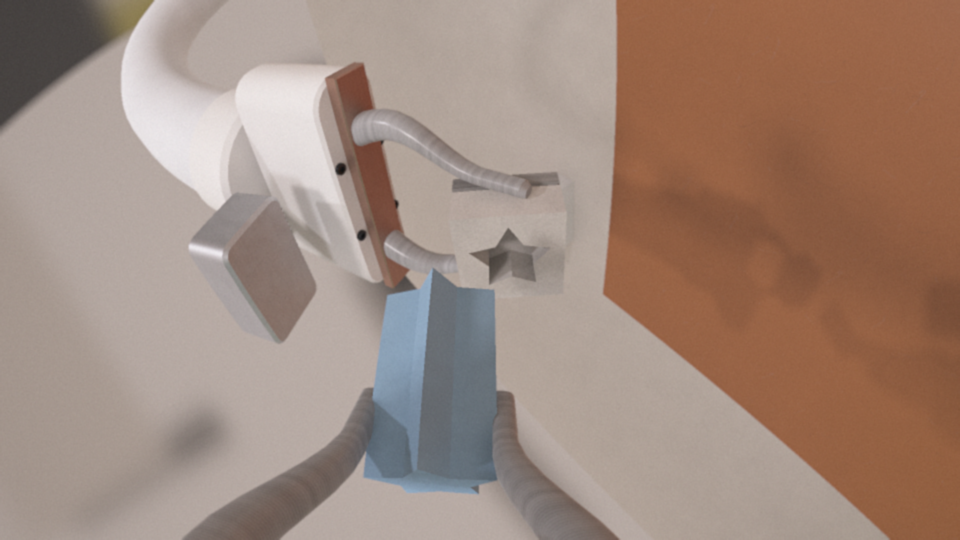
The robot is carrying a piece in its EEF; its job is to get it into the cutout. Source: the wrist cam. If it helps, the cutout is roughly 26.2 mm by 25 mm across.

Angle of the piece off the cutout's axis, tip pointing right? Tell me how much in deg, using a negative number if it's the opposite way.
-1
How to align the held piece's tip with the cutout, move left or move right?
Right
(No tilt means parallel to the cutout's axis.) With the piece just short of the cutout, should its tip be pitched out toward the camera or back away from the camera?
Back away from the camera
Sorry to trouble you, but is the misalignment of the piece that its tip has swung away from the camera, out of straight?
No
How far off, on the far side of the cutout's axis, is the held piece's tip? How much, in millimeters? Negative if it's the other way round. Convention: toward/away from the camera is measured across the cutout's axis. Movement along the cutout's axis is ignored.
-18.3
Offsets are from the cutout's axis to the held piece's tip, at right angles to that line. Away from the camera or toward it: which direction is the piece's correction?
Away from the camera.
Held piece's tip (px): (442, 302)
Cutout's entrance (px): (510, 260)
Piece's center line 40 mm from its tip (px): (433, 471)
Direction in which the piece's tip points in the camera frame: [0.00, -0.77, 0.64]
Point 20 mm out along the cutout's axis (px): (513, 308)
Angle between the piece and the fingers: 36 degrees
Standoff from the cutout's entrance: 33.7 mm
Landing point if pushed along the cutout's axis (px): (451, 214)
